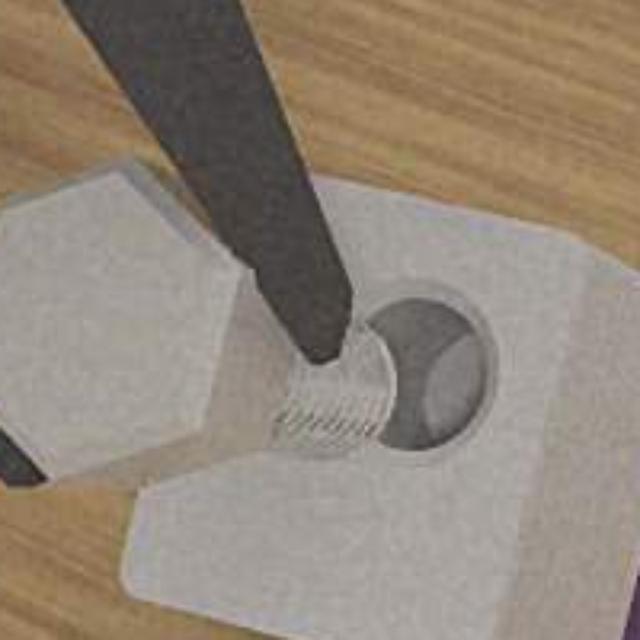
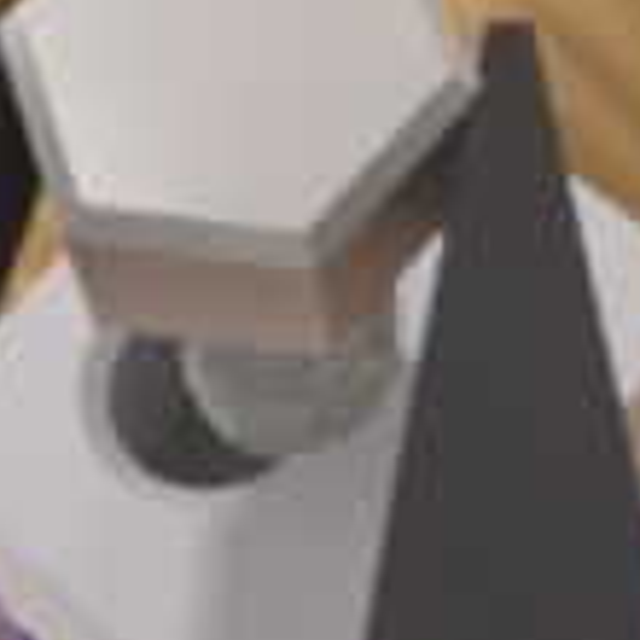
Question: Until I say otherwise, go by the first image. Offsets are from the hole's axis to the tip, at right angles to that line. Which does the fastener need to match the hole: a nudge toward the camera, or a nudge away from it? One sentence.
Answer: It needs a nudge toward the camera.
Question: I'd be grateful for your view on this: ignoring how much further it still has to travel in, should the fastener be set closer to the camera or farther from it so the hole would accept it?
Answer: closer
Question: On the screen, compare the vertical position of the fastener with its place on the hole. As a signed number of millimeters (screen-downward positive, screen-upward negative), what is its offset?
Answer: +4.1 mm
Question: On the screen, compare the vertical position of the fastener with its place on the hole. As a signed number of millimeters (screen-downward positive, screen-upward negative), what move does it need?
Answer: -4.1 mm
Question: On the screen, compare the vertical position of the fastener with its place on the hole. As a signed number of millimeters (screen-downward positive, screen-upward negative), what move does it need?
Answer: -4.1 mm
